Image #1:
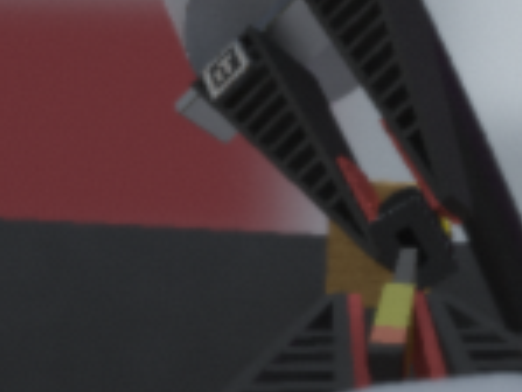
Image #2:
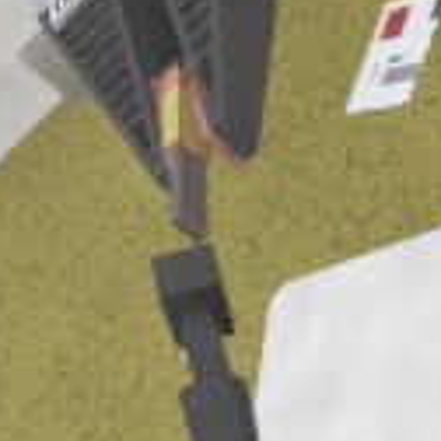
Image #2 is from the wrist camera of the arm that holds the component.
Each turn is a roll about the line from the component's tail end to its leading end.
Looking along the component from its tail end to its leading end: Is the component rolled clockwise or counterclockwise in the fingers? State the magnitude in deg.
Counterclockwise, 11°

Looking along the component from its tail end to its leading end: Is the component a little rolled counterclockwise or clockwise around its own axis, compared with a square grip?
Counterclockwise

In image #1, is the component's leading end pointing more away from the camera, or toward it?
Toward

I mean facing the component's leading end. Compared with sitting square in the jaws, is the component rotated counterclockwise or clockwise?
Clockwise
